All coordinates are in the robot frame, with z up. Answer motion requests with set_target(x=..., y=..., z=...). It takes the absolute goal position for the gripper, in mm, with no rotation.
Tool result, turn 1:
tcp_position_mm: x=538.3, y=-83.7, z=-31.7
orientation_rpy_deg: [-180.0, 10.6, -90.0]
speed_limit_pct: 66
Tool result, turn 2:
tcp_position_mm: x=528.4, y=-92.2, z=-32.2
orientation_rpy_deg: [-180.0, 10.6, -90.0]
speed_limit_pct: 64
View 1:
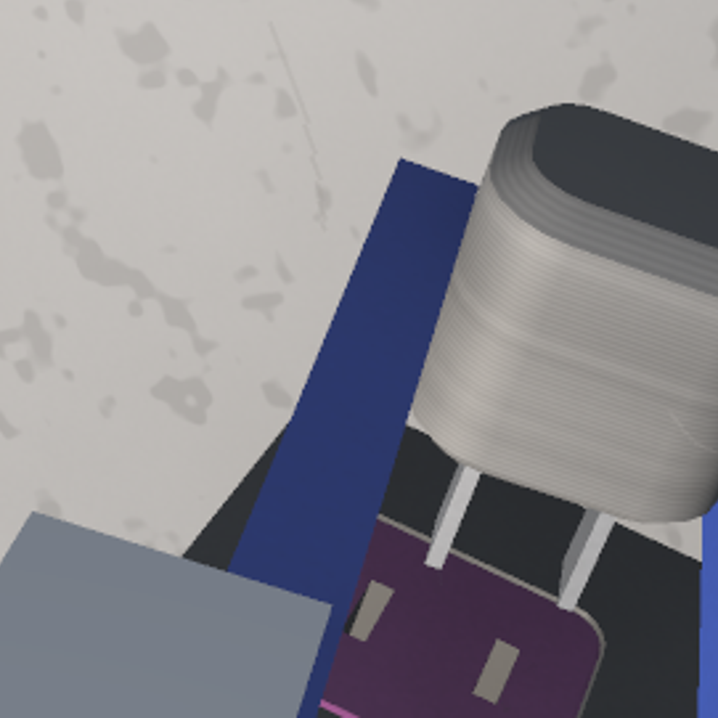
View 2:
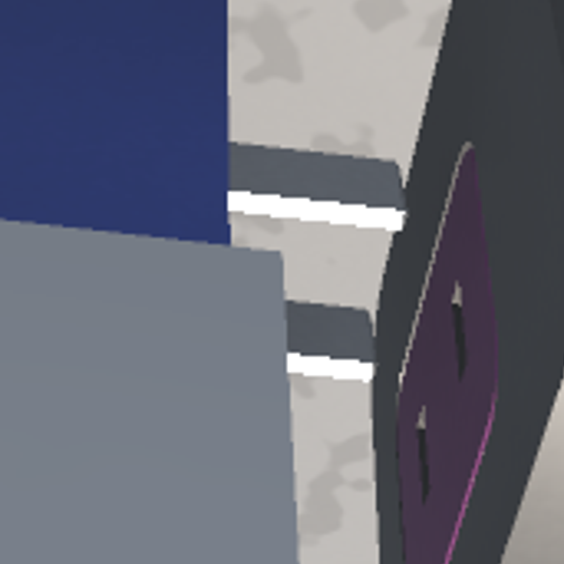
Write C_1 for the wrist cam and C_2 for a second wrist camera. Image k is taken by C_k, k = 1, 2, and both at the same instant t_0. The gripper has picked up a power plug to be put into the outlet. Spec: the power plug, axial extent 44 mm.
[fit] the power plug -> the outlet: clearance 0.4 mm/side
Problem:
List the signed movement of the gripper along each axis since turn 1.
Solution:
x=-9.9, y=-8.5, z=-0.5

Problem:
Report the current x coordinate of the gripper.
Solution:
528.4 mm

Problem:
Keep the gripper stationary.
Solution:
set_target(x=528.4, y=-92.2, z=-32.2)
